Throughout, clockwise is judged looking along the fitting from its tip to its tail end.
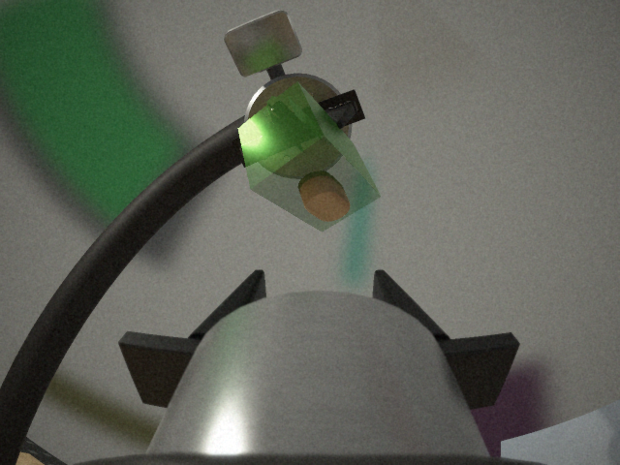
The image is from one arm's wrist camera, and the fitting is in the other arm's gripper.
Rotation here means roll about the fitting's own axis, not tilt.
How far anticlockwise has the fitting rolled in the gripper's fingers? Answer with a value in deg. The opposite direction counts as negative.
+18
